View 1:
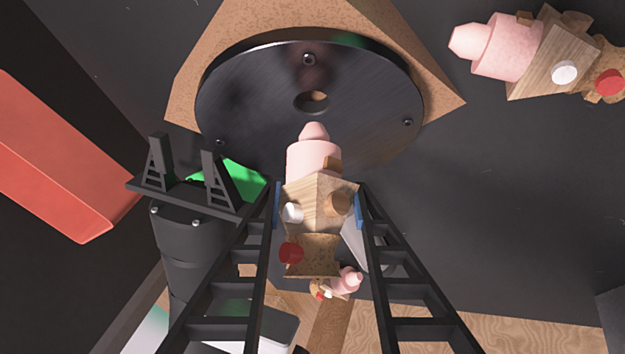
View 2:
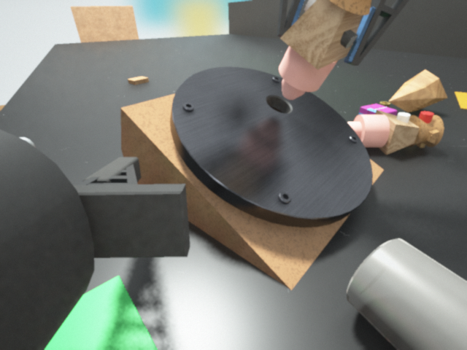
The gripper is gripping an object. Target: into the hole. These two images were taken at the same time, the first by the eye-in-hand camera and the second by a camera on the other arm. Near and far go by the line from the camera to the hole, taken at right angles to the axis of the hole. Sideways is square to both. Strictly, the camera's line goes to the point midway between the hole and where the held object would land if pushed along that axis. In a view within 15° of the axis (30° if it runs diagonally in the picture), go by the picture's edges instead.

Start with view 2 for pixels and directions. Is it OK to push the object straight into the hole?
No. Tilt the object's rear end 7° further from the camera, pivoting on its tip. Shift the object 2 mm to the left and 4 mm further from the camera. Then guide it straight in.
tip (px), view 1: (314, 126)
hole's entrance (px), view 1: (311, 103)
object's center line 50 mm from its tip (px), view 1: (313, 235)
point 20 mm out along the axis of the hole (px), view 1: (311, 140)
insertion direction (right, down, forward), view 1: [0.00, -0.89, 0.45]
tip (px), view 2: (288, 94)
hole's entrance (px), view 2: (279, 104)
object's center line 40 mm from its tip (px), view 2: (329, 25)
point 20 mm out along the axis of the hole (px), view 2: (295, 74)
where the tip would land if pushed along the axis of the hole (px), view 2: (281, 108)
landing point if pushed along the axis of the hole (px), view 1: (314, 109)
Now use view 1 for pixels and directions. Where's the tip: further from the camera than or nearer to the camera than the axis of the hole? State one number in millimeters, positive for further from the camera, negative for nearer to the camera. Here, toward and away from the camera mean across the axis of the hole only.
+4
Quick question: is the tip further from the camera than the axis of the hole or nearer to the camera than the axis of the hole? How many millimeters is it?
further, 4 mm
